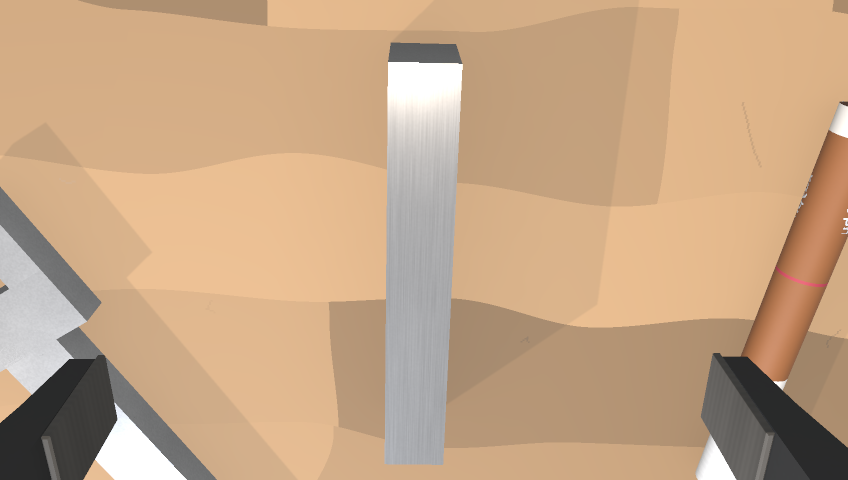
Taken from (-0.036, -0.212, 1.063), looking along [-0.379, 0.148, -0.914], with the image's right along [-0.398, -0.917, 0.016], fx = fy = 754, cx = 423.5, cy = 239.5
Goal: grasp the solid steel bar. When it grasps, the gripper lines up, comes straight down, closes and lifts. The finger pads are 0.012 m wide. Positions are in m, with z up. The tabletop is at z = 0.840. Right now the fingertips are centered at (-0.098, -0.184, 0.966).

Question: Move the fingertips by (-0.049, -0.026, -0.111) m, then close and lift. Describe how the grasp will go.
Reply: A finger hits the solid steel bar on the way in.

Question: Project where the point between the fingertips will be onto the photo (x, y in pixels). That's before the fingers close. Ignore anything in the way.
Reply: (552, 268)
